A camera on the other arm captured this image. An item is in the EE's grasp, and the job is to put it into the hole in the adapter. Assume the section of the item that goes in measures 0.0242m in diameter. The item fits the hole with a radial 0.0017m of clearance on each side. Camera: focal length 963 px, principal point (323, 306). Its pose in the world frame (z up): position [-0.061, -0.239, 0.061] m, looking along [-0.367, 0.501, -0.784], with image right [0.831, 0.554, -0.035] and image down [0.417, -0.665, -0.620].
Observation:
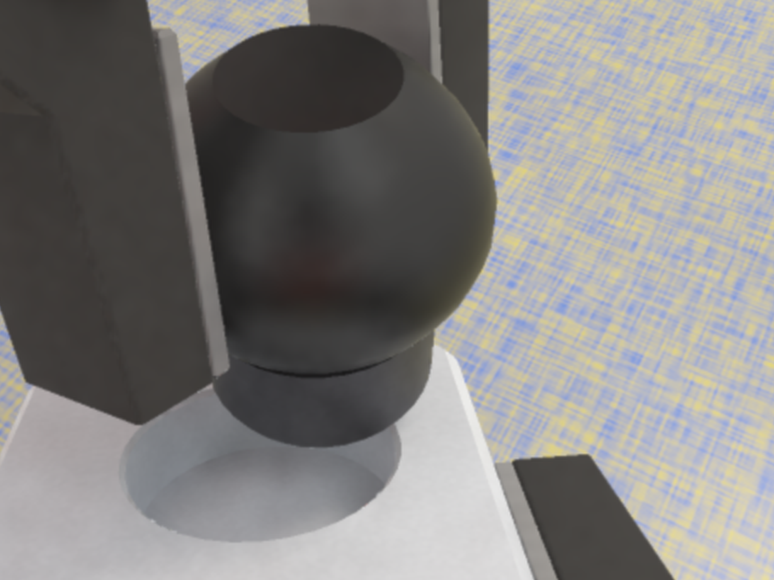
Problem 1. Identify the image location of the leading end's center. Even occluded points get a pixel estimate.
(319, 360)
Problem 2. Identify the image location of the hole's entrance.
(260, 449)
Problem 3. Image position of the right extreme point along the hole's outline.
(394, 438)
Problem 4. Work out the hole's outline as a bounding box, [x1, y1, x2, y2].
[124, 381, 395, 538]
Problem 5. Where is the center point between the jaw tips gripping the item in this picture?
(288, 286)
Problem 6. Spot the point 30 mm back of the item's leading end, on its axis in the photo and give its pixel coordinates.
(310, 137)
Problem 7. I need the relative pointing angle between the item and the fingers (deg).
23°
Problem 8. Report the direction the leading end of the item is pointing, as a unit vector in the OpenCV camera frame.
[0.02, 0.68, 0.73]
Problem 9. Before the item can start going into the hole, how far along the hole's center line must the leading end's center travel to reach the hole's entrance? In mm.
4.5 mm
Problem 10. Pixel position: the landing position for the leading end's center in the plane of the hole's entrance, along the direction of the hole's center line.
(322, 396)
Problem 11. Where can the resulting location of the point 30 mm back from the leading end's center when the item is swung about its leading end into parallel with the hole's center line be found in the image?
(302, 86)
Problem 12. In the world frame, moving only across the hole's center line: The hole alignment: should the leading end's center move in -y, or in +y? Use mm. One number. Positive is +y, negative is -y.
-11.0
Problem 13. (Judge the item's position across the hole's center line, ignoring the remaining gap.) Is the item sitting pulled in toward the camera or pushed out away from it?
Pushed out away from the camera, 9.4 mm.
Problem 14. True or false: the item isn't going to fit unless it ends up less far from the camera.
True
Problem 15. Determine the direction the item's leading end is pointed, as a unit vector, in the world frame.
[0.04, -0.08, -1.00]
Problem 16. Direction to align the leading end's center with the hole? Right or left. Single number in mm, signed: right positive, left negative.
-7.0
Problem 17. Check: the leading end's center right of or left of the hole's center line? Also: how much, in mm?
right, 7.0 mm
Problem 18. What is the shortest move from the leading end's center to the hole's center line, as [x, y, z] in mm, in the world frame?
[-0.1, -11.0, 4.2]
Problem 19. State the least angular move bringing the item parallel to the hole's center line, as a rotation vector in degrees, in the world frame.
[-16, -13, 0]
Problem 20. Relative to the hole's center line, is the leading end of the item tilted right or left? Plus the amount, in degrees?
0°
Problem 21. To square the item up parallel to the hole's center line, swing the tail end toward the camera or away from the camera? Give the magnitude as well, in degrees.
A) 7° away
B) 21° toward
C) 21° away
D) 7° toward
C
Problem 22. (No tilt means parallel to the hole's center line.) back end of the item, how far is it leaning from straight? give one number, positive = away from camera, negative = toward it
-21°
